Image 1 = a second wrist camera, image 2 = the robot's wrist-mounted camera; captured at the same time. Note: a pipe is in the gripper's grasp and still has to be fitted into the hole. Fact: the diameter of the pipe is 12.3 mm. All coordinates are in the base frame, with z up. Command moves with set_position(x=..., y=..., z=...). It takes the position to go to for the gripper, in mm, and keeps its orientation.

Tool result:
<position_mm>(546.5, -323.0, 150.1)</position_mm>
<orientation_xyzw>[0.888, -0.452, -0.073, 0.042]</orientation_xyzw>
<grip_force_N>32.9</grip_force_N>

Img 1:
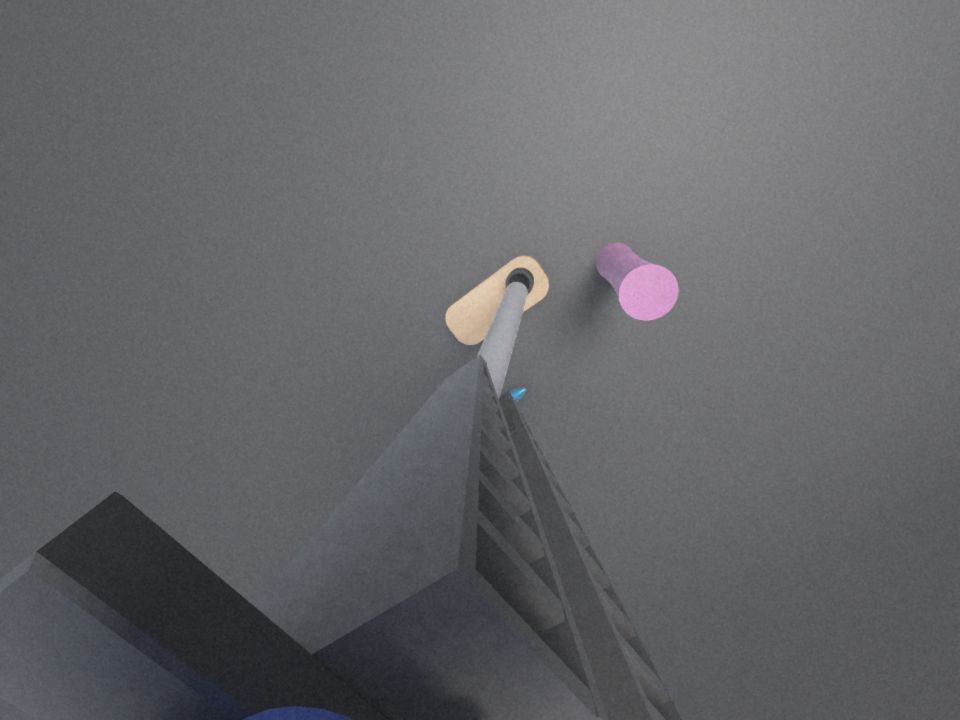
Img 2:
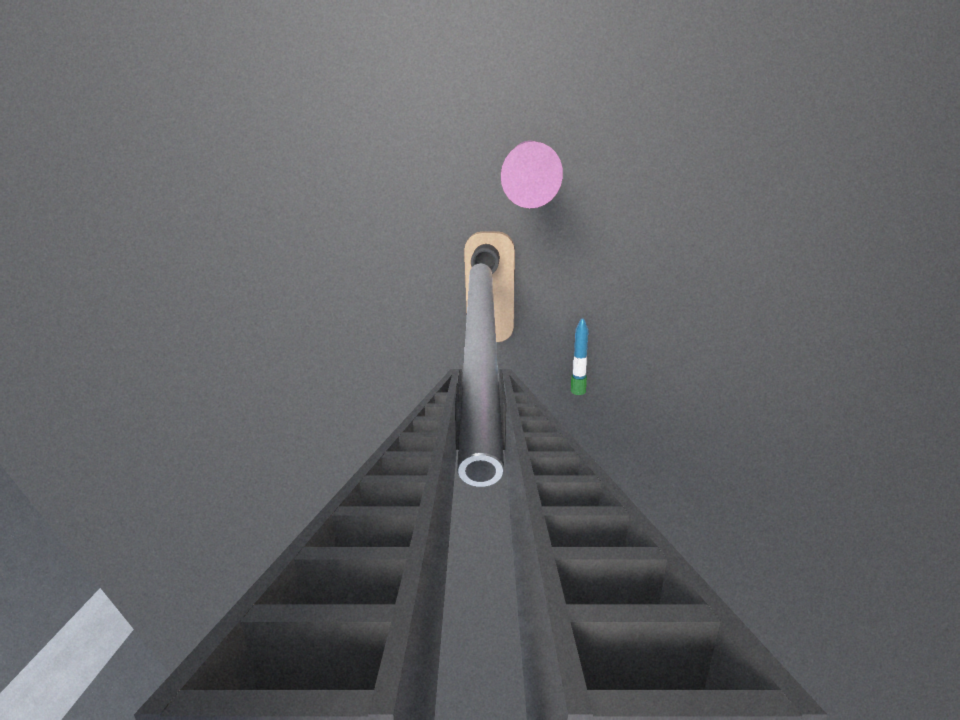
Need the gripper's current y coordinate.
-323.0
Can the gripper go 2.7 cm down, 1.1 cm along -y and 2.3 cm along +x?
set_position(x=569.5, y=-334.0, z=123.1)
